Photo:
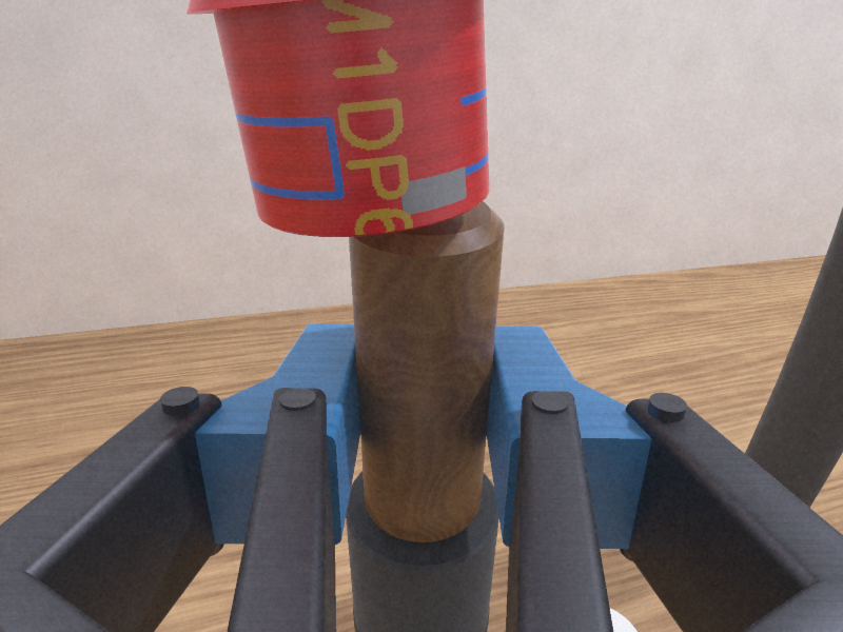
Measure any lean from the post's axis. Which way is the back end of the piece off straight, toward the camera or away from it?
Away from the camera, by 4°.
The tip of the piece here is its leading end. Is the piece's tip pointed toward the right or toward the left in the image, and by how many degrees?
Toward the right, 5°
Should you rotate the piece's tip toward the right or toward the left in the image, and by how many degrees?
Toward the left, 5°
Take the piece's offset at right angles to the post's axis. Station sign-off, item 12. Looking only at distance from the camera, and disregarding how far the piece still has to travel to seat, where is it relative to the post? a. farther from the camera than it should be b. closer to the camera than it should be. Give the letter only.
b
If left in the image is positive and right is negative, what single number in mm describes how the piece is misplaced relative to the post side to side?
+7 mm
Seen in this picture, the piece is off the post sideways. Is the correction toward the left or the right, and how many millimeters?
Toward the right, 7 mm
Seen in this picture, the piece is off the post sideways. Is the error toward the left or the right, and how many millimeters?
Toward the left, 7 mm
